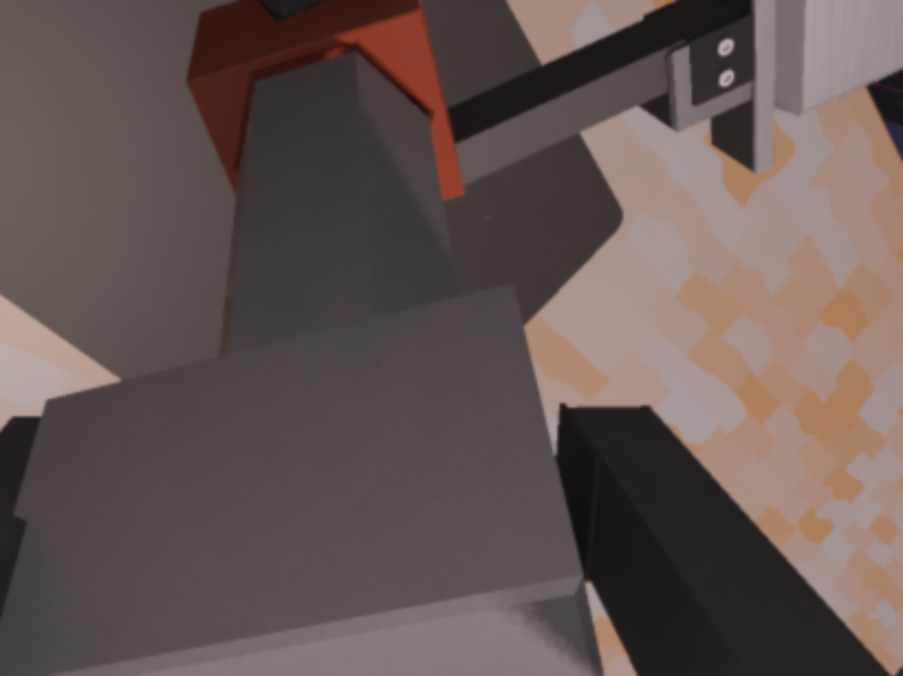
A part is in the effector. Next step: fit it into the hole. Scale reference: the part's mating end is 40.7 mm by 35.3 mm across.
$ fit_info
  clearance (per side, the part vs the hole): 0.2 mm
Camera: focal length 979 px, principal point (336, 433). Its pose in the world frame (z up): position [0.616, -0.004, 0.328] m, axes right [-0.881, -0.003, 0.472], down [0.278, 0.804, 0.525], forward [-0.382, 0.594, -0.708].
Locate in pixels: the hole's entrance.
(331, 141)

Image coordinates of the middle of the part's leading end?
(331, 146)

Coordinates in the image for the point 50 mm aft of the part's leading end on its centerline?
(335, 294)

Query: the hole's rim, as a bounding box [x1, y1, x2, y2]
[239, 48, 425, 222]

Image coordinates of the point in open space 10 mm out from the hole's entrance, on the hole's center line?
(332, 166)

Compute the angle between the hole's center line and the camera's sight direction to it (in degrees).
28 degrees

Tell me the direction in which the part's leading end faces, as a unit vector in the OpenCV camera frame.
[-0.02, -0.71, 0.71]

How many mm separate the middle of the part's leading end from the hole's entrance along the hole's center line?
2 mm

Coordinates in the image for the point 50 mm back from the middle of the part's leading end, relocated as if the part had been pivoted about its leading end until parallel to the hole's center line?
(335, 294)

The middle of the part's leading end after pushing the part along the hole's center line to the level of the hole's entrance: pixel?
(331, 141)

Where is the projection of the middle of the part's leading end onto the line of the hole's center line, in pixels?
(332, 146)

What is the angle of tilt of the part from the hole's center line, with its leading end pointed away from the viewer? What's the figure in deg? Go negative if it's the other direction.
0

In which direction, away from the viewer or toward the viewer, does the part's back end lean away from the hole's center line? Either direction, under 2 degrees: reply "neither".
neither

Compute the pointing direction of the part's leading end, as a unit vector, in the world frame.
[-0.45, -0.15, -0.88]

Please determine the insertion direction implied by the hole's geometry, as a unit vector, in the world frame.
[-0.45, -0.15, -0.88]

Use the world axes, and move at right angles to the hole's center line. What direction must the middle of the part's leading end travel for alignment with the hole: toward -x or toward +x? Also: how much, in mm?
0 mm

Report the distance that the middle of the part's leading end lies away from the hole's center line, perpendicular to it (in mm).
0 mm

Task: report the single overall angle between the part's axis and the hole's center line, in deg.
0 degrees
